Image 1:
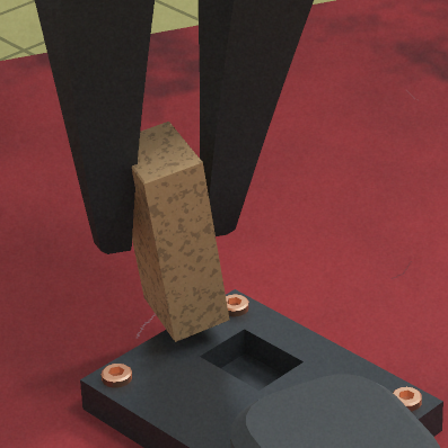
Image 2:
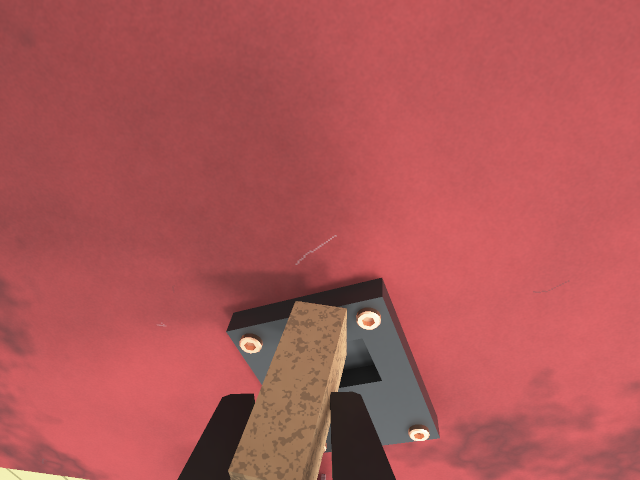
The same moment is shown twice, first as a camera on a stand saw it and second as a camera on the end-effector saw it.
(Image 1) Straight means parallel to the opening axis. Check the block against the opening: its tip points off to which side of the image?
Right
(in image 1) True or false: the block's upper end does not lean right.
true
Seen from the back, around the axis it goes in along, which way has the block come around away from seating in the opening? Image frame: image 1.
Clockwise
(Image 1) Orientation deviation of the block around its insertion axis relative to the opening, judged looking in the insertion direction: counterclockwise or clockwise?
clockwise
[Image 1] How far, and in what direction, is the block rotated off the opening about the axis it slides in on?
20.3 degrees clockwise
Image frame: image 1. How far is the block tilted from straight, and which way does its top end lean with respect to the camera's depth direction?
5.8 degrees, top end toward the camera
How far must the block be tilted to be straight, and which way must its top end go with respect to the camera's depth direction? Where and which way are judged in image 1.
5.8 degrees, top end away from the camera
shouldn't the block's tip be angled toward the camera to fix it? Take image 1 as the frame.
yes
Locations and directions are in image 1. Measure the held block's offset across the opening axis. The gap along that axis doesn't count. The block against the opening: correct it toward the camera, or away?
toward the camera
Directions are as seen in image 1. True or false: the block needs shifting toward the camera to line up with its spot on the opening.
True
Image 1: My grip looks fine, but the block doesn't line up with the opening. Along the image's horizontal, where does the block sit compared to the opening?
To the left of it.
